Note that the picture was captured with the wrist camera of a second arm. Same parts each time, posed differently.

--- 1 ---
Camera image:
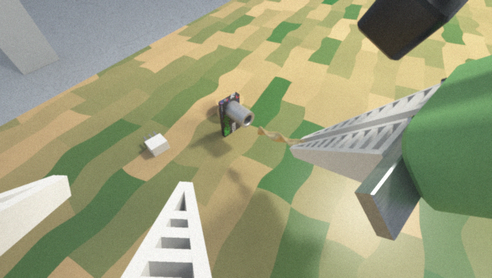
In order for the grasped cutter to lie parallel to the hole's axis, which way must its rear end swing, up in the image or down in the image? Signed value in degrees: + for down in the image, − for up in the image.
12
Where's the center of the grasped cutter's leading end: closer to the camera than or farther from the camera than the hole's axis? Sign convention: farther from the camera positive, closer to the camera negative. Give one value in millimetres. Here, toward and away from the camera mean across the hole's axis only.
-6.6
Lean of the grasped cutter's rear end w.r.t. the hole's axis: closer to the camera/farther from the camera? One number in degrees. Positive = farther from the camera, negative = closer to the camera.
-11
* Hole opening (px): (248, 120)
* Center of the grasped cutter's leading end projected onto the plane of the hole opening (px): (244, 119)
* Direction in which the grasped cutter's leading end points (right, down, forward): [-0.71, -0.30, 0.64]

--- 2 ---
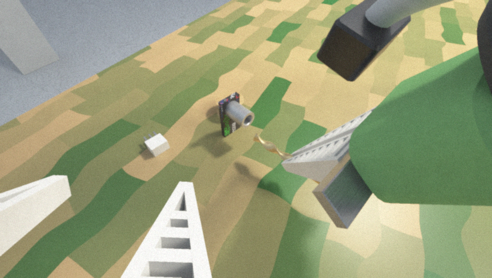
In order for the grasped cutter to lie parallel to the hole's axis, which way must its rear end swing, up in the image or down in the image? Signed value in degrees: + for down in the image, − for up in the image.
3
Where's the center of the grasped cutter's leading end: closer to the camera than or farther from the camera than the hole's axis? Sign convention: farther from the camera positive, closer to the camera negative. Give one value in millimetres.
2.9
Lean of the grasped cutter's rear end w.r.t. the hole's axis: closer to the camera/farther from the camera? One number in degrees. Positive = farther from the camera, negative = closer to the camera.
-1
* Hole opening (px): (248, 120)
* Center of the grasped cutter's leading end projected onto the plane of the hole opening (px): (244, 128)
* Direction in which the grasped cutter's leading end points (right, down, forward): [-0.72, -0.49, 0.50]

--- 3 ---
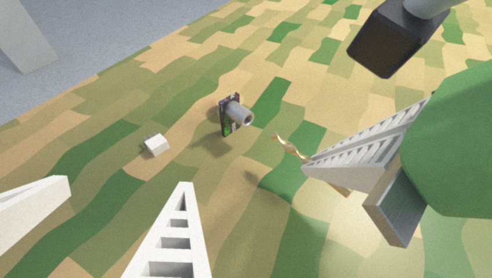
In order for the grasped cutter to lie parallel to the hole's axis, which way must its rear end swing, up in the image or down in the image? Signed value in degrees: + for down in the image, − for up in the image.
-3
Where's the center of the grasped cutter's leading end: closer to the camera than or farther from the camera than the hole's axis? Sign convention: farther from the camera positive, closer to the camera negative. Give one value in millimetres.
-0.8
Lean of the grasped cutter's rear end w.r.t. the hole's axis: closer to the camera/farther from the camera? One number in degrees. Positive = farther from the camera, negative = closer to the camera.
-1
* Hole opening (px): (248, 120)
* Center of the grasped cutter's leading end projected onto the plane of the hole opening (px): (249, 118)
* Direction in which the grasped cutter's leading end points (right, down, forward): [-0.66, -0.57, 0.48]

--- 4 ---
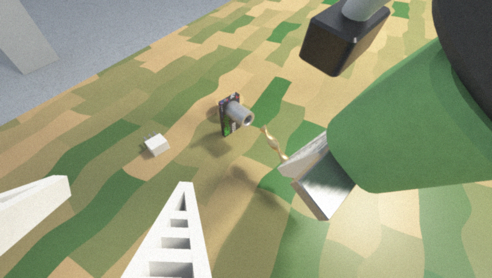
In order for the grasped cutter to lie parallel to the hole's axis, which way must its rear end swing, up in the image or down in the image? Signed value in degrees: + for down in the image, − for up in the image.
-19
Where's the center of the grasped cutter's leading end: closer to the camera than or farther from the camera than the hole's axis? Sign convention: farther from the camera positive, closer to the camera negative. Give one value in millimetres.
-3.8
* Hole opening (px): (248, 120)
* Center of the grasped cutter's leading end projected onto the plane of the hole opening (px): (247, 117)
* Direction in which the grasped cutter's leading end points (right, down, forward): [-0.50, -0.78, 0.37]

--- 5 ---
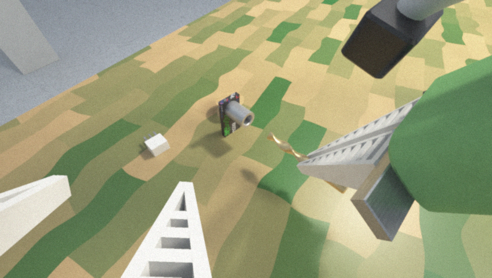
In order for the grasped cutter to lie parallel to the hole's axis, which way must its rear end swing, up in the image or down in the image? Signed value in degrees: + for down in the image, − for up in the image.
0
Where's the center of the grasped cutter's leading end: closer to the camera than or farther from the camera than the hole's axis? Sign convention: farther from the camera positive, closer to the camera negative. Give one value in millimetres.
-0.3
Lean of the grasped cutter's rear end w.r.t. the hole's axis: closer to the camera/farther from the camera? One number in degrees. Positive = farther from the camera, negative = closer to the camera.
0
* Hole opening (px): (248, 120)
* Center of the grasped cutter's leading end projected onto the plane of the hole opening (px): (248, 120)
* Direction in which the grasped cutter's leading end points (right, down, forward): [-0.70, -0.54, 0.47]

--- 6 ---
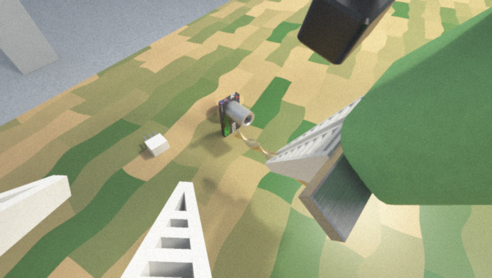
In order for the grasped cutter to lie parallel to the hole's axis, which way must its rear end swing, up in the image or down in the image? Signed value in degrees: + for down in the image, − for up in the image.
3
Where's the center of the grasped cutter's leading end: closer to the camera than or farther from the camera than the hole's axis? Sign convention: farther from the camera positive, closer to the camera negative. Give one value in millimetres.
-20.5
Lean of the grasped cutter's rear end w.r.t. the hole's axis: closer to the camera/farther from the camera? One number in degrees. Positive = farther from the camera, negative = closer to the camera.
2
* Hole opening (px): (248, 120)
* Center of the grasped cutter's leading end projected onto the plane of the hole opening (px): (227, 126)
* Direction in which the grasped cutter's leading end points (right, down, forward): [-0.74, -0.50, 0.44]

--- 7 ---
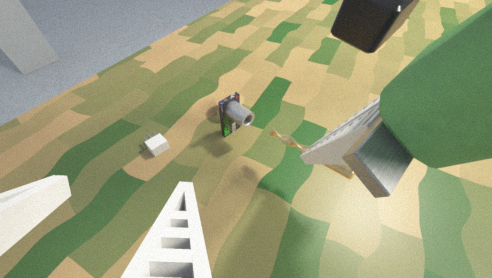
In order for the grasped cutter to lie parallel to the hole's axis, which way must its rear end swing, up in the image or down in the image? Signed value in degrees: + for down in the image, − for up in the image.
6
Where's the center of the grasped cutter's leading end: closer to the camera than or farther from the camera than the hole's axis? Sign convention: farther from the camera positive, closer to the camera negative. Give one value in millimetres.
1.7
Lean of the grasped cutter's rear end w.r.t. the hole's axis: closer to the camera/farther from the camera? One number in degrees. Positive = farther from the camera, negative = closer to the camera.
-8
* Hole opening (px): (248, 120)
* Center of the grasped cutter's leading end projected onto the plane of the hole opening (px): (251, 117)
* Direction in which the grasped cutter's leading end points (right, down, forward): [-0.68, -0.42, 0.60]

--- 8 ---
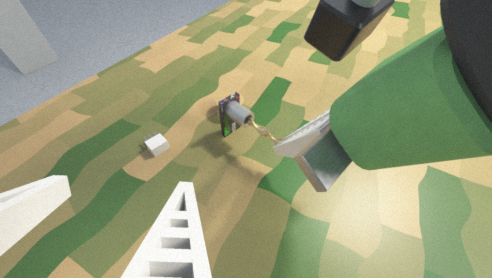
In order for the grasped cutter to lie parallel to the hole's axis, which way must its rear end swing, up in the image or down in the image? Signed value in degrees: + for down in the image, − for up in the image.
0
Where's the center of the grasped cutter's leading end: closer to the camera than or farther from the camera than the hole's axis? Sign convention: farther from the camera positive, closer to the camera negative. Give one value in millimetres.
0.0
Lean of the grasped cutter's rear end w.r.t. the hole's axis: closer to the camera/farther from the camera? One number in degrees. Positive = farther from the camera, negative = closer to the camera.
0
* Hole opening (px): (248, 120)
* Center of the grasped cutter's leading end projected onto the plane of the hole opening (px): (248, 120)
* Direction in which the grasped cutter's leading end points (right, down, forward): [-0.70, -0.54, 0.47]
